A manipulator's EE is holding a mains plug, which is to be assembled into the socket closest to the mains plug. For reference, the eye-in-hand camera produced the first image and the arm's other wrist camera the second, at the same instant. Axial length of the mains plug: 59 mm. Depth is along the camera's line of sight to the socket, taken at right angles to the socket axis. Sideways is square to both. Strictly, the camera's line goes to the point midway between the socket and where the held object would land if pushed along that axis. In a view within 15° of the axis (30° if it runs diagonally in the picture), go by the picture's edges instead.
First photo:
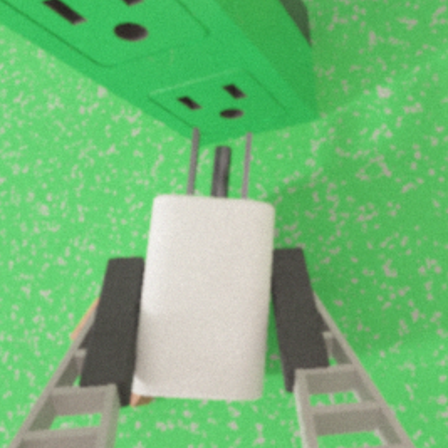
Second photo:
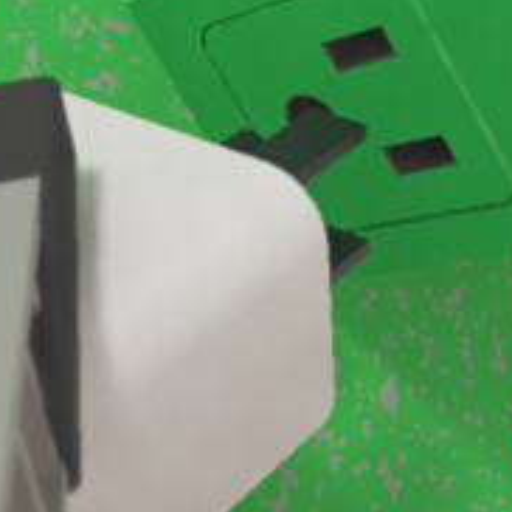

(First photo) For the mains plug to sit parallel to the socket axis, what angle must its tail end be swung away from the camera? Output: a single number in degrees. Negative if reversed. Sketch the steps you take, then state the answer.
If it were straight, the mains plug would be seen about 68° from end-on
It's seen about 72° from end-on
Its tail end leans 72 - 68 = 4° away from the camera, so its tip points towards the camera
Answer: -4
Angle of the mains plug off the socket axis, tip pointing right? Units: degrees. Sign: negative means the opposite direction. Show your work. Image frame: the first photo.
Tip at (223, 139)
50 mm back along its center line: (203, 346)
If it were straight, that would be at (232, 346)
The difference has a component of 28.9 px left
At about 4.45 px/mm, that's 28.9 / 4.45 = 6.5 mm
Its tail end leans asin(6.5 / 50) = 7° that way, so its tip points right
Answer: 7
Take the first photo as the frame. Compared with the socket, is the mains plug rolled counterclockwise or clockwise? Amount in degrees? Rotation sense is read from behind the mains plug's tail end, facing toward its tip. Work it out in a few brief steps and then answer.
Across its tip, its midline runs from (195, 137) to (251, 142)
Matched to the socket, that would run from (198, 141) to (248, 138)
So it's rolled about 27° clockwise
Answer: 27° clockwise
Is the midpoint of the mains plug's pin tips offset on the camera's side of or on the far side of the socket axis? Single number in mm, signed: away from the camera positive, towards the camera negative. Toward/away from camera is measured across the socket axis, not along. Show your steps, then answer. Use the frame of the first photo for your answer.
The first photo: tip at (223, 139), socket at (221, 105)
The second photo: tip at (301, 164), socket at (352, 112)
Let g be the gap along the axis, d the offset away from the first photo's camera, and s the offset to the right in the first photo
s ≈ 0.1 mm
In the first photo it looks 8.6 mm out along the axis: 0.9 g + 0.44 d = 8.6
In the second photo it looks 0.0 mm across the axis (right is positive): -0.76 d + 0.65 s = 0.0
Solving: g = 9.5 mm, d = 0.1 mm
Answer: 0.1
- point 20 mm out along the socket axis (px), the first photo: (224, 178)
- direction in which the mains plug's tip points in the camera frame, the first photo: [0.06, -0.96, 0.26]
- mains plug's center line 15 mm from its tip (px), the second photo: (203, 234)
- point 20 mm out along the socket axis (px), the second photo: (243, 225)
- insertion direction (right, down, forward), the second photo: [0.55, -0.50, 0.67]
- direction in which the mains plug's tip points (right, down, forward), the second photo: [0.61, -0.38, 0.69]
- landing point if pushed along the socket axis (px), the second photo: (351, 113)
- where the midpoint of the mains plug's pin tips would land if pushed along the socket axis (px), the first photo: (221, 105)
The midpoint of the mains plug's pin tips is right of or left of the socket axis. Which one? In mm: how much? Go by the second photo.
0.0 mm
